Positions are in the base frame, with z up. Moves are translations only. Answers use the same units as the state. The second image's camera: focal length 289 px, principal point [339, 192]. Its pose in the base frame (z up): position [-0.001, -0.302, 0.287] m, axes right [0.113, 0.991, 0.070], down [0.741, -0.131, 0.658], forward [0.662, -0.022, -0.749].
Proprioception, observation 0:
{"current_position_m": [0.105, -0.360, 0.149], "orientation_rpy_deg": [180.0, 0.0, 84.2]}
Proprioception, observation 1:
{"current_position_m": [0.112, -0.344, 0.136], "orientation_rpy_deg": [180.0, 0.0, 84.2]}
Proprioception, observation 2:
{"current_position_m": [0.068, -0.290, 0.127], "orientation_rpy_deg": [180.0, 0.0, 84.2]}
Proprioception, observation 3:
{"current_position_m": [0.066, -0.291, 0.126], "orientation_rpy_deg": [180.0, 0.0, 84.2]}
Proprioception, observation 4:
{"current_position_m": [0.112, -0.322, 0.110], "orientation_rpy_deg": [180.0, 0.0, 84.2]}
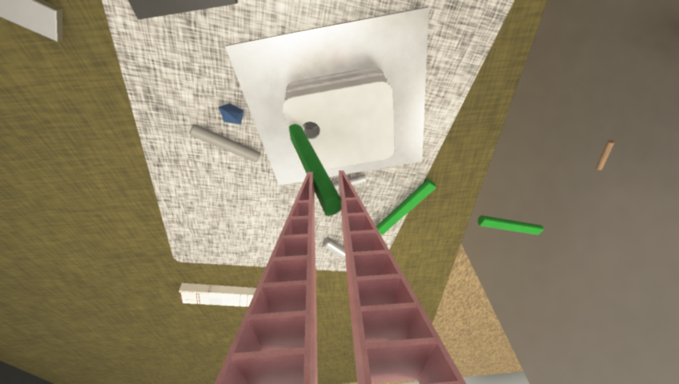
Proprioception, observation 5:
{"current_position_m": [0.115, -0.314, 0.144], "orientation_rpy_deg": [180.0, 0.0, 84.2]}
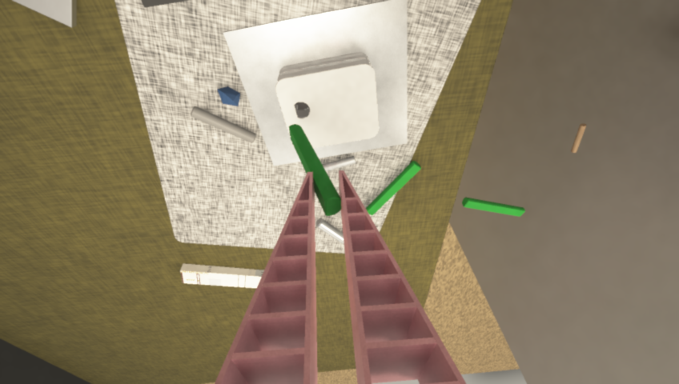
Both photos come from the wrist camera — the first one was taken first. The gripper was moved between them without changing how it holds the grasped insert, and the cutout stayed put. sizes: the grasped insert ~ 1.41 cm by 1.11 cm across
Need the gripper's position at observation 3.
[0.066, -0.291, 0.126]

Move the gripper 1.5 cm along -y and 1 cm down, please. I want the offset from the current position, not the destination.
[0.000, -0.015, -0.010]
